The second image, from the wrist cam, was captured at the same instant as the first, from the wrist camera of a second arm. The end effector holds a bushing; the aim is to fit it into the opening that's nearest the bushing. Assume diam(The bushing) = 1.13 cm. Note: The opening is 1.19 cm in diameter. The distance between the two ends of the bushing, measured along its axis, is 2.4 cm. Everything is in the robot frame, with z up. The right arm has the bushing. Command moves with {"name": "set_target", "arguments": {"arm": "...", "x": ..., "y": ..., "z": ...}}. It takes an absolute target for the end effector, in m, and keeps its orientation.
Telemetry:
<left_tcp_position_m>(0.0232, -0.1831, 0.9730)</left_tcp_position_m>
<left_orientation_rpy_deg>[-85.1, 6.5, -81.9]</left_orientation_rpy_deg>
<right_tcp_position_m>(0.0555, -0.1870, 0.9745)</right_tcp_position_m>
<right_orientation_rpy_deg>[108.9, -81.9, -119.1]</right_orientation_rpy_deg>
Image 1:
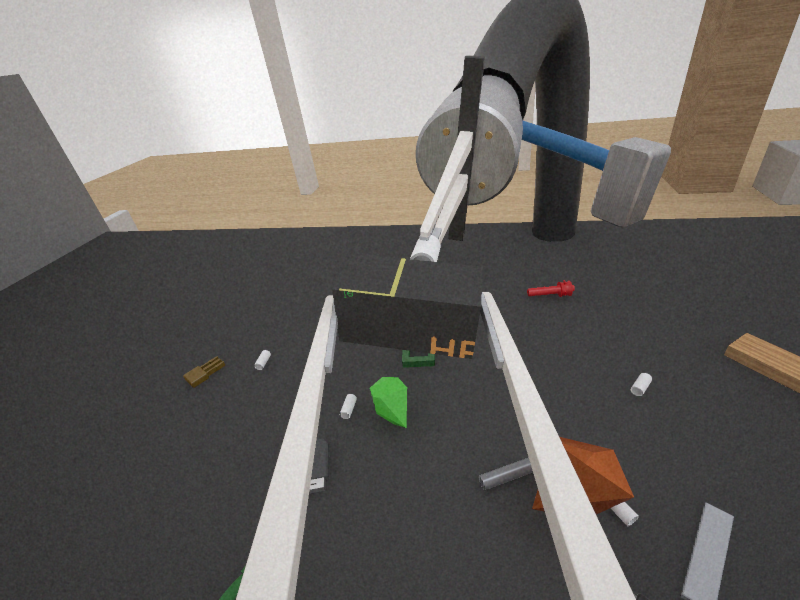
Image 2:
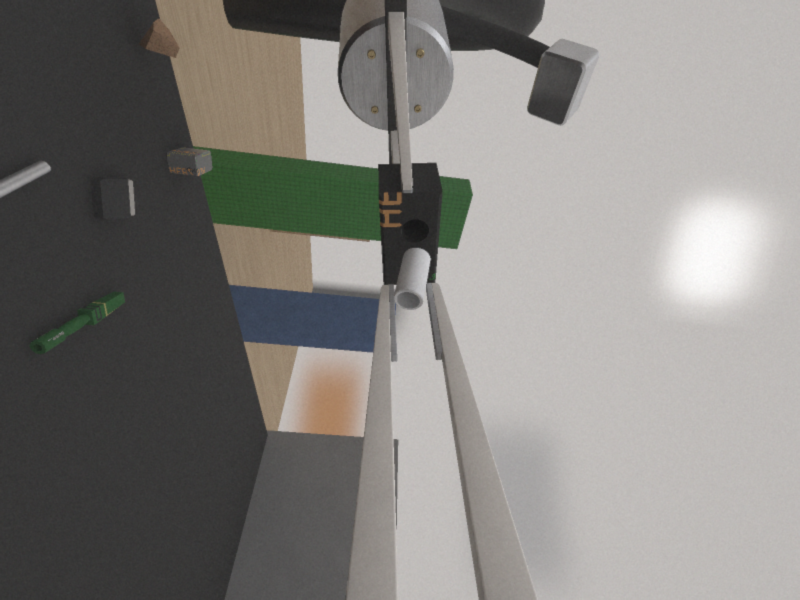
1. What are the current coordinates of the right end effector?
(0.0555, -0.1870, 0.9745)
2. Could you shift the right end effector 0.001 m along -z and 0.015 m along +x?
{"name": "set_target", "arguments": {"arm": "right", "x": 0.0705, "y": -0.1870, "z": 0.9735}}
